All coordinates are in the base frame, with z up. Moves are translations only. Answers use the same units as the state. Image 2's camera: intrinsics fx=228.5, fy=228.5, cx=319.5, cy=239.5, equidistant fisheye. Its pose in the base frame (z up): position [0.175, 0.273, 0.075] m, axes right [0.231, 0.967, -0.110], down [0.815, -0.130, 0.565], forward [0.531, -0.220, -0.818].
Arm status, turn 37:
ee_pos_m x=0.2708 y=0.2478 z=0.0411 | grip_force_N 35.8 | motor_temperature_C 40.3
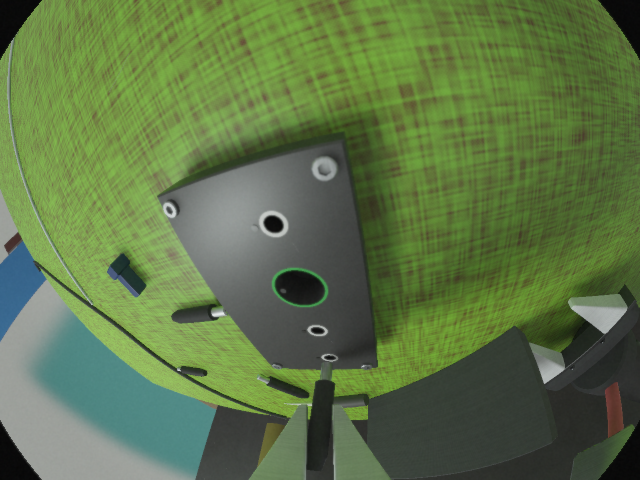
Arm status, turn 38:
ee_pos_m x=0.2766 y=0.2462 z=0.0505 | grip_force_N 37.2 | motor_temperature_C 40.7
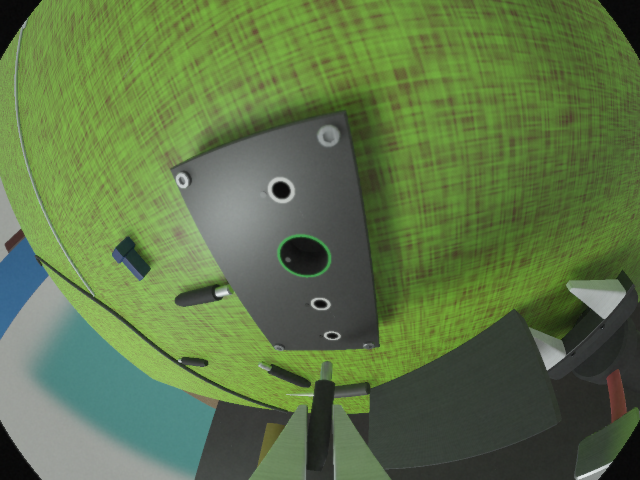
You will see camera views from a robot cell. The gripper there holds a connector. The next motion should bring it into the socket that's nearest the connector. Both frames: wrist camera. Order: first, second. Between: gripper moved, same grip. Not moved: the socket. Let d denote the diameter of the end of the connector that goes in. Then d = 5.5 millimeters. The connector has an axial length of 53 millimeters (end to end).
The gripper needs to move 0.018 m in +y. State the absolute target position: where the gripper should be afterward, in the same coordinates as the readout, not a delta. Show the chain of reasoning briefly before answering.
Now at x=0.2766 y=0.2462 z=0.0505
Move by x=0.0000 y=0.0180 z=0.0000
x: 0.2766 + 0.0000 = 0.2766
y: 0.2462 + 0.0180 = 0.2642
z: 0.0505 + 0.0000 = 0.0505
So: x=0.2766 y=0.2642 z=0.0505
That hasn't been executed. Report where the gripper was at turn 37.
x=0.2708 y=0.2478 z=0.0411
